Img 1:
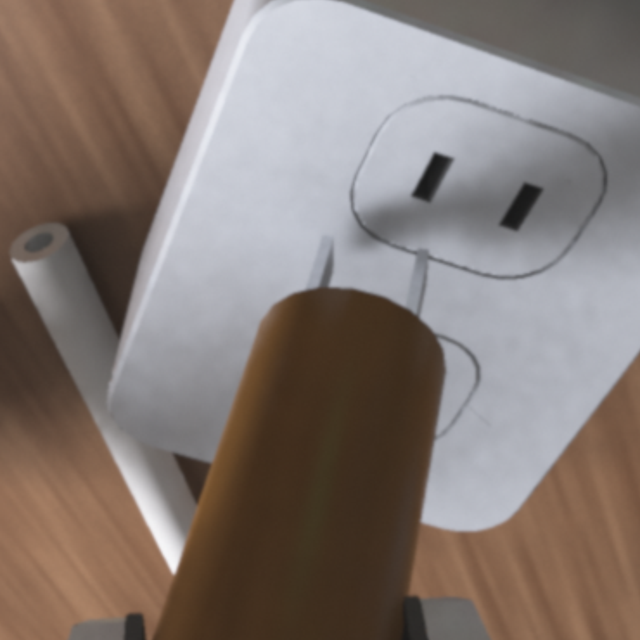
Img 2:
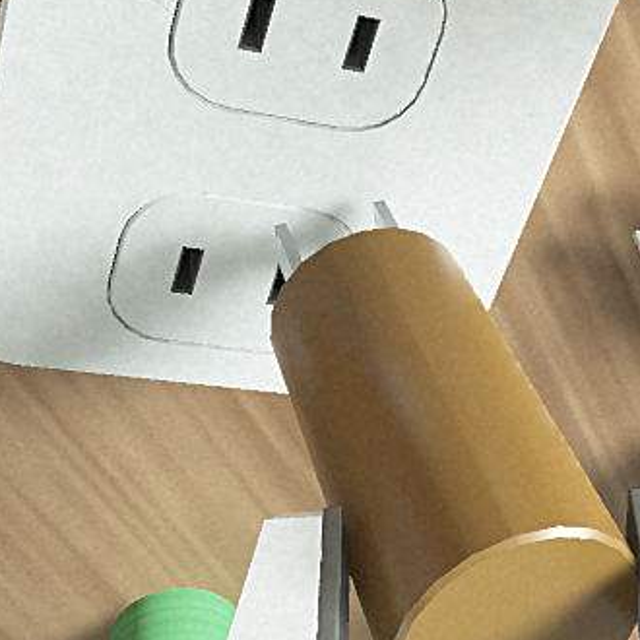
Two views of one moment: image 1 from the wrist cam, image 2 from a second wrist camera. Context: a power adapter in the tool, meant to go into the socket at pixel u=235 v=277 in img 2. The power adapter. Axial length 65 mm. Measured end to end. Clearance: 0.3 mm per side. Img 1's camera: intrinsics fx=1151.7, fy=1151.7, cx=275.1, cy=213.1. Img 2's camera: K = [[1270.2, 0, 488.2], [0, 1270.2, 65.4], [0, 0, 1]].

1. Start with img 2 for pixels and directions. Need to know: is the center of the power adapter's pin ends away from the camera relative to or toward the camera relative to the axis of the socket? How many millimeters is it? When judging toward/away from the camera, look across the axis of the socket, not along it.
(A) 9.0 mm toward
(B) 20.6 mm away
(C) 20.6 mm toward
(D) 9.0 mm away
A
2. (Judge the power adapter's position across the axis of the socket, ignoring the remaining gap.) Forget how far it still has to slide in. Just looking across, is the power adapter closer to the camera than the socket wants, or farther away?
closer
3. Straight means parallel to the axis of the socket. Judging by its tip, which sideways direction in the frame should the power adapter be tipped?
Right
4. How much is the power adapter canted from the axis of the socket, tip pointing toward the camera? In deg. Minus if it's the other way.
-4
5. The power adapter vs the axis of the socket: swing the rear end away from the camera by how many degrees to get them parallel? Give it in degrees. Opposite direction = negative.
+4
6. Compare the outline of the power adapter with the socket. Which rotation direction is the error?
Counterclockwise
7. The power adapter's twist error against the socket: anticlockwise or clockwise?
The twist error is anticlockwise.
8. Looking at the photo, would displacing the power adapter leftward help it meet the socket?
Yes
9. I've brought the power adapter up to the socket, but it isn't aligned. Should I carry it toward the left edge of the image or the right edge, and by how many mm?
The left edge, 12.6 mm
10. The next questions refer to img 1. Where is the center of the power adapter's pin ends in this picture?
(375, 257)
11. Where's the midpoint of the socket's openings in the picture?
(476, 192)
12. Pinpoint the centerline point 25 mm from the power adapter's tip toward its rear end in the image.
(339, 399)
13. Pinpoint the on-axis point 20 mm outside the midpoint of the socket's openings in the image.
(489, 292)
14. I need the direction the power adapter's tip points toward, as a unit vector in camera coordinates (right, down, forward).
[0.23, -0.64, 0.73]
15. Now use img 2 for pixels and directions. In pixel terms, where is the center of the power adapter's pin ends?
(331, 231)
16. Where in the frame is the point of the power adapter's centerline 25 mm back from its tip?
(387, 351)
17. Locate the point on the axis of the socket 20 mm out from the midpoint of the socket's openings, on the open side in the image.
(239, 386)
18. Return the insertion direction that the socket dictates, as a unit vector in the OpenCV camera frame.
[-0.19, -0.51, 0.84]
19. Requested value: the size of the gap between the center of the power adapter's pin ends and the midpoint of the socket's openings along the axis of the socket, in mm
3.8
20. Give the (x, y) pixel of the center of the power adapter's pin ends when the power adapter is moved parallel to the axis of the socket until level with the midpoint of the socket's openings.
(329, 213)
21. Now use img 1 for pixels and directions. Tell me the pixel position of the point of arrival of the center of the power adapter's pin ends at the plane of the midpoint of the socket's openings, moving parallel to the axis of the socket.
(375, 240)
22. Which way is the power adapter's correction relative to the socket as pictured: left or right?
Right
